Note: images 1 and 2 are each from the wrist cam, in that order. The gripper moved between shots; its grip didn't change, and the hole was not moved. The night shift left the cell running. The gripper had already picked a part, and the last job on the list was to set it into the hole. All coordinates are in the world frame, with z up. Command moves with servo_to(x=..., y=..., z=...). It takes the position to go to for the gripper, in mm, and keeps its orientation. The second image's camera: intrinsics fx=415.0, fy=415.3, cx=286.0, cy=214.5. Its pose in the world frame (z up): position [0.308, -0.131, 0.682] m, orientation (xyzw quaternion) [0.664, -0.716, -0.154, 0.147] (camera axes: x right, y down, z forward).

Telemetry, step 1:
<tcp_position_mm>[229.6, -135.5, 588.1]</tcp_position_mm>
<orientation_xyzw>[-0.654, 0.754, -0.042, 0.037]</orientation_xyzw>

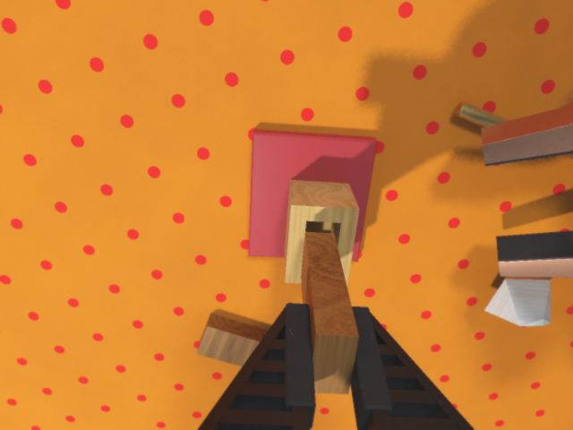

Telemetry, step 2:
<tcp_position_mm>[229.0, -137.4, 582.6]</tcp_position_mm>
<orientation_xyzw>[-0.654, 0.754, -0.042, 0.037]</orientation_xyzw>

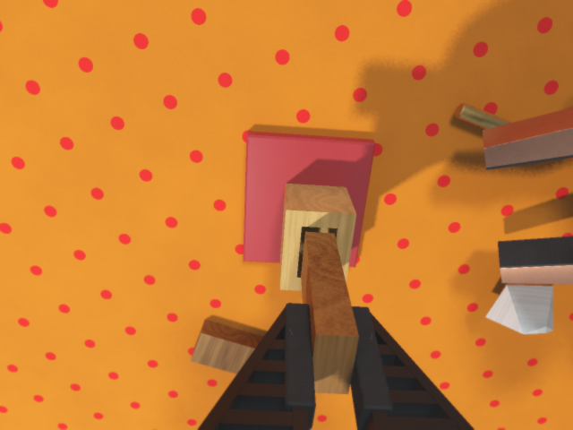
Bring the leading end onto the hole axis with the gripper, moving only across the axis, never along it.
servo_to(x=228.4, y=-137.4, z=582.6)
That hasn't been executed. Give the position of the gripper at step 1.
[229.6, -135.5, 588.1]
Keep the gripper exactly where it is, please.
servo_to(x=229.0, y=-137.4, z=582.6)
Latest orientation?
[-0.654, 0.754, -0.042, 0.037]
